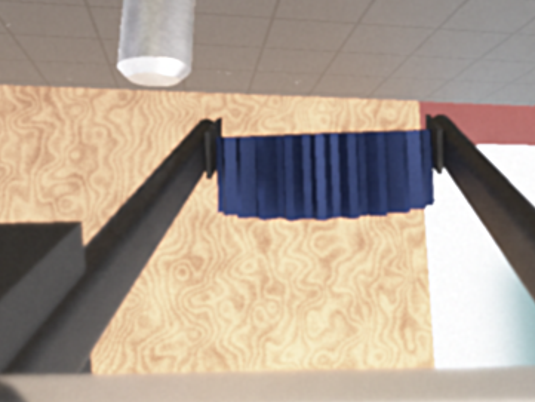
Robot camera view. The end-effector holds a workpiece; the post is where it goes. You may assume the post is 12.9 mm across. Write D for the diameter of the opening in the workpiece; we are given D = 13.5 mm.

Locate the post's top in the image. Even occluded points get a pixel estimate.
[153, 79]
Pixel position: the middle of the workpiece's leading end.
[323, 133]
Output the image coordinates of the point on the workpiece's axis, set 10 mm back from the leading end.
[325, 182]
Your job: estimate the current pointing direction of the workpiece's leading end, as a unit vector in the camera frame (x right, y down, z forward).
[-0.04, -0.99, 0.10]
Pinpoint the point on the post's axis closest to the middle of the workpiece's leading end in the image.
[151, 114]
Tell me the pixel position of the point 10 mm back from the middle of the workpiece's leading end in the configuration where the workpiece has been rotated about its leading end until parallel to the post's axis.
[324, 182]
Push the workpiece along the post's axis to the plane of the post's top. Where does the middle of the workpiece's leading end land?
[323, 102]
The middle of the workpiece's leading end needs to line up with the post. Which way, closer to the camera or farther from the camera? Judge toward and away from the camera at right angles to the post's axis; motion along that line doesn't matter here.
closer
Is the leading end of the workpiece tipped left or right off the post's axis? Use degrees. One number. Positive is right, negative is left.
-3
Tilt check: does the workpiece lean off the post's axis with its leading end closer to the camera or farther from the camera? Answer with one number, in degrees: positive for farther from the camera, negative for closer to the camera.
-12
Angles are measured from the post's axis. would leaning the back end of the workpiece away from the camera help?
no
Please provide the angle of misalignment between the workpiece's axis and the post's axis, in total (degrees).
13
